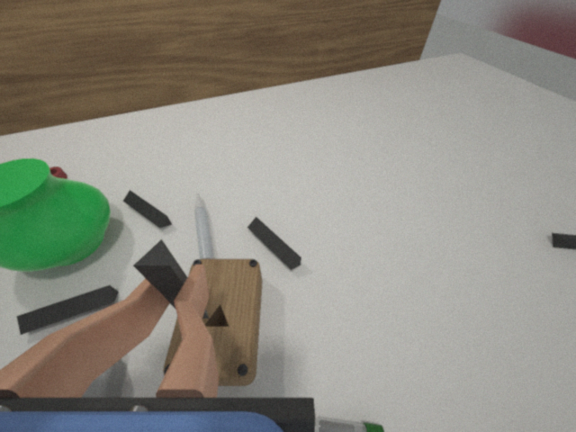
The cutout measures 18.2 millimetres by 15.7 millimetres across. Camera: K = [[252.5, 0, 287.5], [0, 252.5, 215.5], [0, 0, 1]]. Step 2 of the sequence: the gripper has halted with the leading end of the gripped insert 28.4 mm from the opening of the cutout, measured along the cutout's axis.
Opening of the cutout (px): (217, 318)
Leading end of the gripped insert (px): (198, 311)
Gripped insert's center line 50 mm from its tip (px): (168, 273)
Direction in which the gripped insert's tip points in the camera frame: [0.00, 0.64, 0.77]
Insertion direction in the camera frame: [0.00, 0.64, 0.77]
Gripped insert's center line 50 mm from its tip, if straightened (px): (168, 273)
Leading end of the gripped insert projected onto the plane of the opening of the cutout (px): (209, 325)

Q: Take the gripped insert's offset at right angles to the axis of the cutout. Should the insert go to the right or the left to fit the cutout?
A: It should go to the right.

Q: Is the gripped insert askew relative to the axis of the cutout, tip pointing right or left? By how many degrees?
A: 0°

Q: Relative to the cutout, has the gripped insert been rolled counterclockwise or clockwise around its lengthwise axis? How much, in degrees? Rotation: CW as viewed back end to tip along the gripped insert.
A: 0°

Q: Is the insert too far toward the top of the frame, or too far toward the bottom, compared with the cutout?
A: Too far toward the bottom

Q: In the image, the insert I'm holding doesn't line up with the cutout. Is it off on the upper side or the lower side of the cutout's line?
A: lower
